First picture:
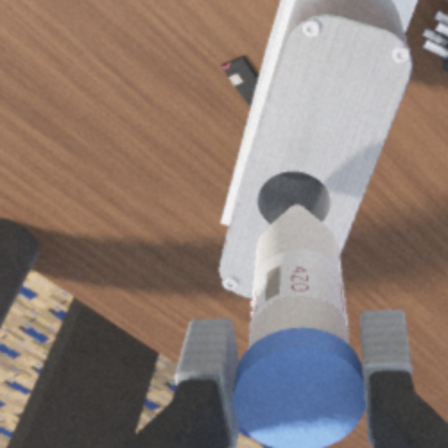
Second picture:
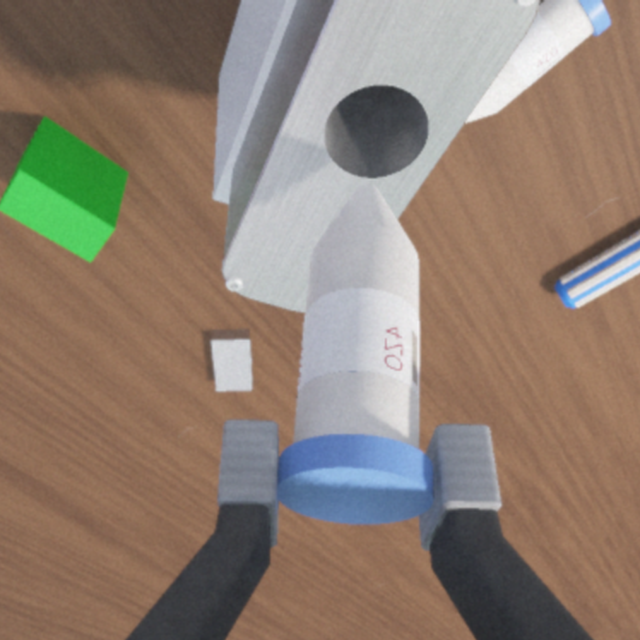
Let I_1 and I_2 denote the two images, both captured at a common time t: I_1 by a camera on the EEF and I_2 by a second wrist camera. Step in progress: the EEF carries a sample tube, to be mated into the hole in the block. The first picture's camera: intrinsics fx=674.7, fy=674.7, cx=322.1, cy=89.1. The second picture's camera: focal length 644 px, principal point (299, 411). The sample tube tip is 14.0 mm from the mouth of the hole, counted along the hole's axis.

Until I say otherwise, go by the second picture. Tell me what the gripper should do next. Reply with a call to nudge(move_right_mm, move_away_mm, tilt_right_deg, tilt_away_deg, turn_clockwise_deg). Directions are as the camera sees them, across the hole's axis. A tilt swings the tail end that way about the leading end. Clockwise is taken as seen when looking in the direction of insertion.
nudge(3.1, -5.0, 4, -3, 0)
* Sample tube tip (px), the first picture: (296, 213)
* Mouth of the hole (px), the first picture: (294, 202)
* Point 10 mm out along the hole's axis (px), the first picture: (292, 220)
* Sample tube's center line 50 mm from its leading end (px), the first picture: (298, 322)
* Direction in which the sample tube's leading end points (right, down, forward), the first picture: [-0.04, -0.35, 0.93]
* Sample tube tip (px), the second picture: (366, 193)
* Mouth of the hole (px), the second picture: (376, 134)
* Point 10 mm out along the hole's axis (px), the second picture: (378, 162)
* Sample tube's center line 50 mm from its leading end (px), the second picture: (358, 381)
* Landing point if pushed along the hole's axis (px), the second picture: (364, 154)
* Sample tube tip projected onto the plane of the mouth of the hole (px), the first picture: (299, 188)
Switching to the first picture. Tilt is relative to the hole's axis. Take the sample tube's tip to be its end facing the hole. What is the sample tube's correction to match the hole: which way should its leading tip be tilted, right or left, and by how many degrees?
Right, 3.0 degrees
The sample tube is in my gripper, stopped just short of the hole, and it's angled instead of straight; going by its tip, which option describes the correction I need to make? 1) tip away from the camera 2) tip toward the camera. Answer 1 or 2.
2
